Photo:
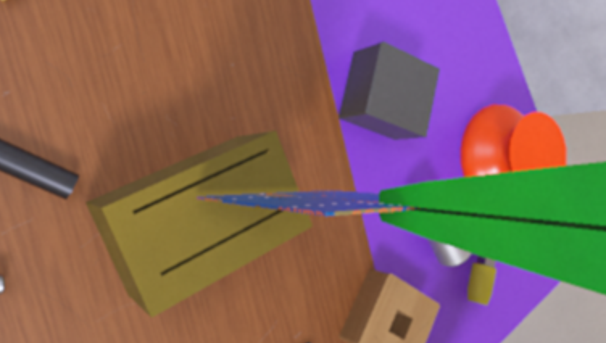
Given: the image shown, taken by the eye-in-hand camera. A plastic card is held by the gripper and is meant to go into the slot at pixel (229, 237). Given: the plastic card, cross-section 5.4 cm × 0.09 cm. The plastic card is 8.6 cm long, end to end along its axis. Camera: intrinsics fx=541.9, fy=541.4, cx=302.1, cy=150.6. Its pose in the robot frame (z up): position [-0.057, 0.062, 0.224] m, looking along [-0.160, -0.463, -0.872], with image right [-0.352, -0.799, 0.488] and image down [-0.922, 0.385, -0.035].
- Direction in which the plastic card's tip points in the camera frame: [-0.49, 0.04, 0.87]

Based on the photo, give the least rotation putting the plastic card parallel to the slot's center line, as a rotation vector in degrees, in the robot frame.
[0, 0, 0]

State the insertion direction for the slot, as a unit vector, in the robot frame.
[0.00, 0.00, -1.00]
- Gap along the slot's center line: 2.4 mm
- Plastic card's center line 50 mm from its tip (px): [340, 200]

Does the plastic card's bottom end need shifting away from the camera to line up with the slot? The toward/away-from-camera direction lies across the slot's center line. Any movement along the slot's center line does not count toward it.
No

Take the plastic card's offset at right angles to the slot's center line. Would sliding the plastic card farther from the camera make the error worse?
Yes

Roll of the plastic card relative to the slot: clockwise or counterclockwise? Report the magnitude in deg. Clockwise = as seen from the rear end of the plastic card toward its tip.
Clockwise, 22°
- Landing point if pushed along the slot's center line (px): [263, 194]
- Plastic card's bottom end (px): [266, 194]

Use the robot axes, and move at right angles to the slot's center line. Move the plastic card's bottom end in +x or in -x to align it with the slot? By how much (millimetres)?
-x, 8.7 mm
